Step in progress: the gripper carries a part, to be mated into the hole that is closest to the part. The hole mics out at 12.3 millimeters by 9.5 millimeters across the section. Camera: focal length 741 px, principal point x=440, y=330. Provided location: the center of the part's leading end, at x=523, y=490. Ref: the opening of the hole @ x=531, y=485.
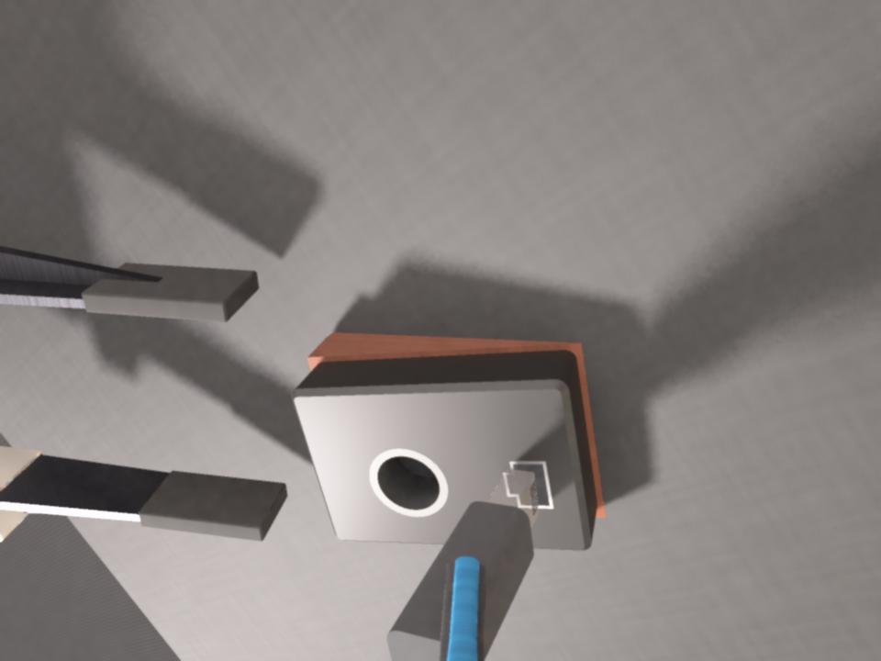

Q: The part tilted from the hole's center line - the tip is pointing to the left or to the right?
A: right
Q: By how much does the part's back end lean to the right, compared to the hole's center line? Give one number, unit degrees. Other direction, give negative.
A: -8
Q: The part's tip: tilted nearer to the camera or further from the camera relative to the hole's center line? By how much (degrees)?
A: nearer, 2°
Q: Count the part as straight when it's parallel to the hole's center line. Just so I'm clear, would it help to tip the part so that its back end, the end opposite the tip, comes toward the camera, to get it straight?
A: Yes
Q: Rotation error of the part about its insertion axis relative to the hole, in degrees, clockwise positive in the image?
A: +2
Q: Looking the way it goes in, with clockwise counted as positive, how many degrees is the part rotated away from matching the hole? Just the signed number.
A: +2
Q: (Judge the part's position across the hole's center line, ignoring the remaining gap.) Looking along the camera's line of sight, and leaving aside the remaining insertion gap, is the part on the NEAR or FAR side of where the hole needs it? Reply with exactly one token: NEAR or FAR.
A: FAR
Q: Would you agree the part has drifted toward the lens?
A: No
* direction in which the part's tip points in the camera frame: [0.42, -0.41, 0.81]
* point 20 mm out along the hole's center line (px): x=515, y=541
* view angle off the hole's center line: 39°
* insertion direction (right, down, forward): [0.28, -0.43, 0.86]
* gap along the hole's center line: 1.8 mm
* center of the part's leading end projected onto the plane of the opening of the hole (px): x=525, y=485
